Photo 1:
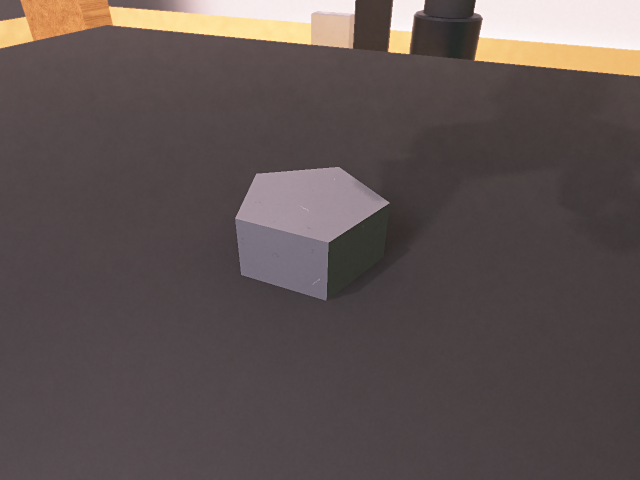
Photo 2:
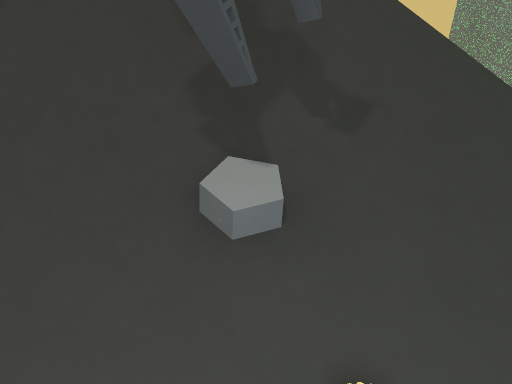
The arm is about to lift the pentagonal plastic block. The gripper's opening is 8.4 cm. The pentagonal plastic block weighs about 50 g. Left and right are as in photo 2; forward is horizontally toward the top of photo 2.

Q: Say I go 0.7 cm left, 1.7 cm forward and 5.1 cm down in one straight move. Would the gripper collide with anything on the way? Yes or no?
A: No
